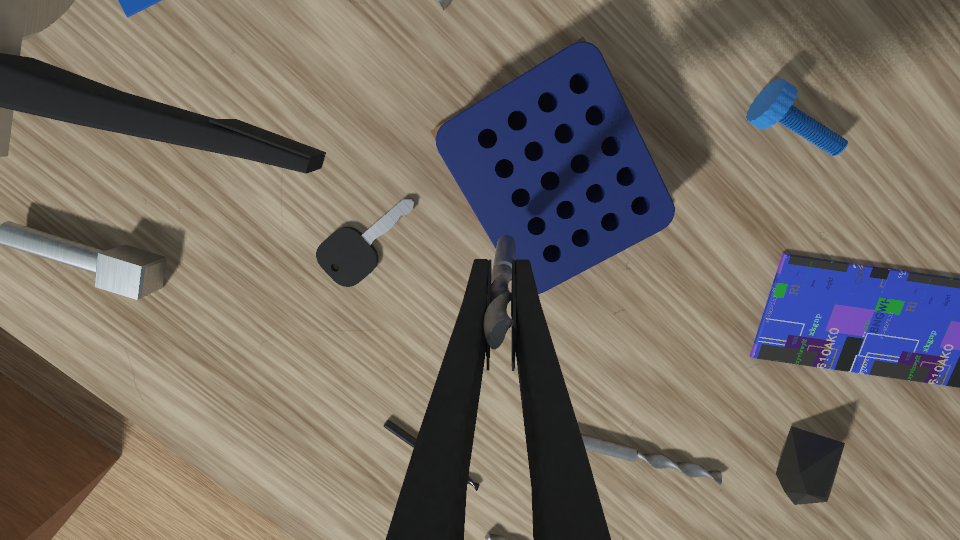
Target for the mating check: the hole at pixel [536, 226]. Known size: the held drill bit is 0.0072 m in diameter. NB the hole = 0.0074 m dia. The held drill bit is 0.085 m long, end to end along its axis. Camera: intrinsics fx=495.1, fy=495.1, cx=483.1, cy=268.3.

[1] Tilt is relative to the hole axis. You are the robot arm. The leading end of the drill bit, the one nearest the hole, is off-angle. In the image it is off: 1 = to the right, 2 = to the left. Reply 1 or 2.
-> 1
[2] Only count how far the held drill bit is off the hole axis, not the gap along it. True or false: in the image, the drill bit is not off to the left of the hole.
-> False
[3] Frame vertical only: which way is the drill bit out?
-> Toward the bottom
